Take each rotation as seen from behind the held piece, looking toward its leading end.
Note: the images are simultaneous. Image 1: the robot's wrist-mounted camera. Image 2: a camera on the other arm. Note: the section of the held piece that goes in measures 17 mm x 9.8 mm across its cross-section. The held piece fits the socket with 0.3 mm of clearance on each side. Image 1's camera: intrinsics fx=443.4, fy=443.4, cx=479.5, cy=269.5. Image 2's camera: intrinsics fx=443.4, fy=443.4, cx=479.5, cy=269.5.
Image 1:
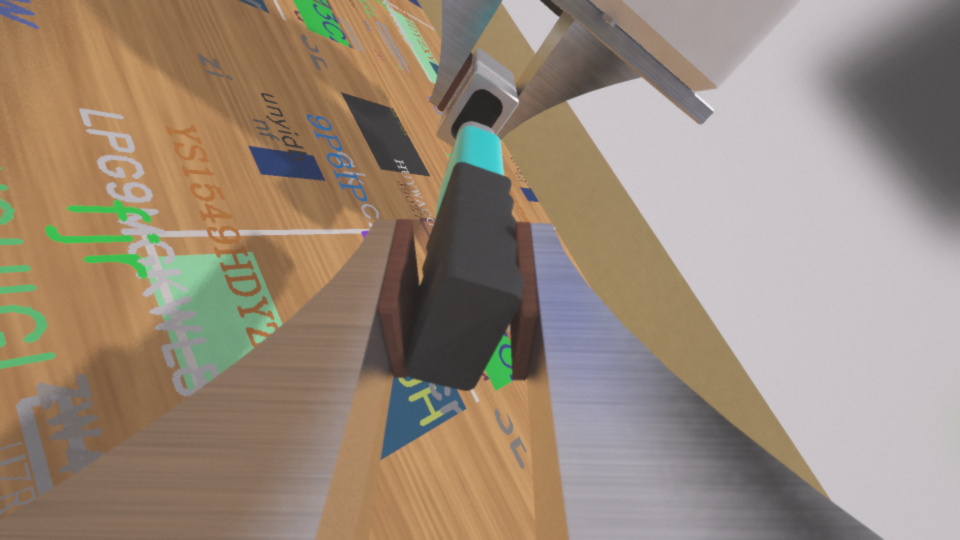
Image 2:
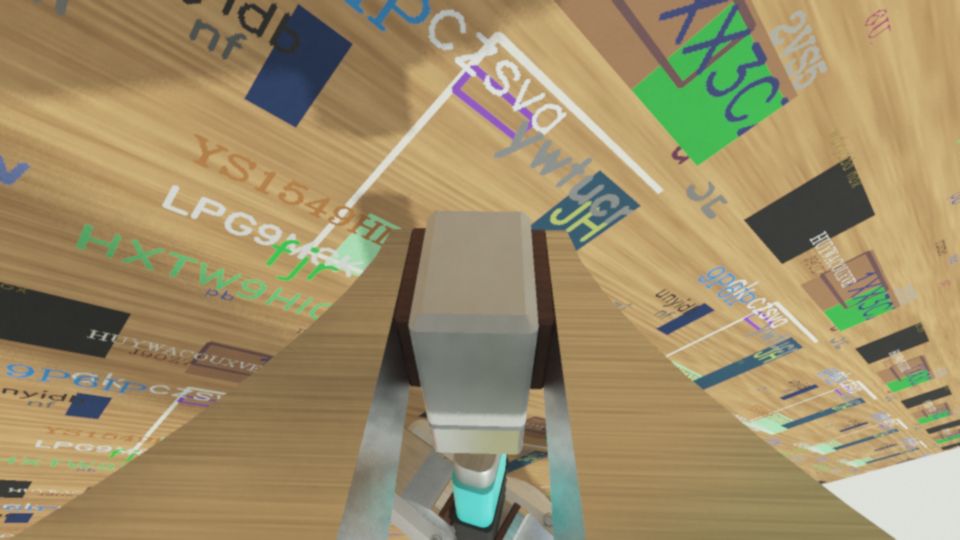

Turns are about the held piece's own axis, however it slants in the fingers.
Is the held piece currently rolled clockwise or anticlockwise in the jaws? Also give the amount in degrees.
19 degrees clockwise

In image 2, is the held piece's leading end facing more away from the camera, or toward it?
Toward
